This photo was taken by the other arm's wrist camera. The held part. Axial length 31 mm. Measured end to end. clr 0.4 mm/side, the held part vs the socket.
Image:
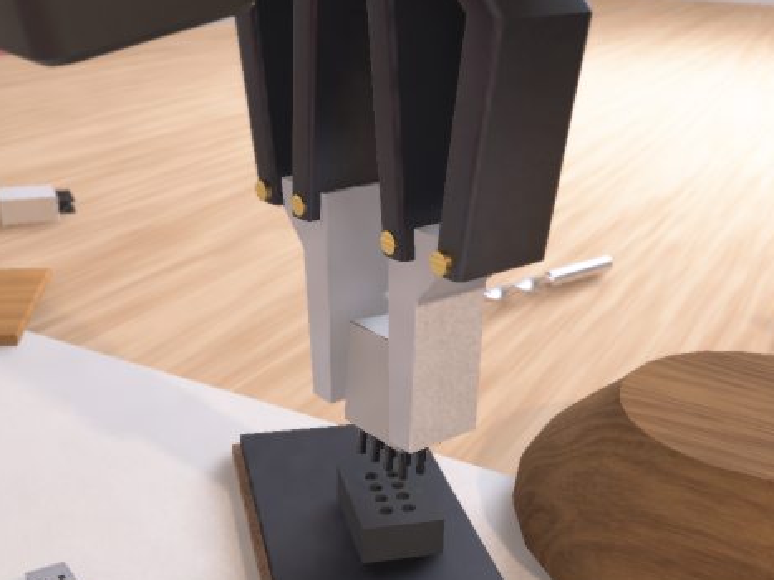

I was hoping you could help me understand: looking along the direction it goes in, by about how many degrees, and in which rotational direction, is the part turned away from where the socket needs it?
23° counterclockwise
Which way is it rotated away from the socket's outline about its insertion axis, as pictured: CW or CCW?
CCW
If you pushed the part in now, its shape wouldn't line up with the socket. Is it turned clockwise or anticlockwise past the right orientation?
It's turned anticlockwise past it.
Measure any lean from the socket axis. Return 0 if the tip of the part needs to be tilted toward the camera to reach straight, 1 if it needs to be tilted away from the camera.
1
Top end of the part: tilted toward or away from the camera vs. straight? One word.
away
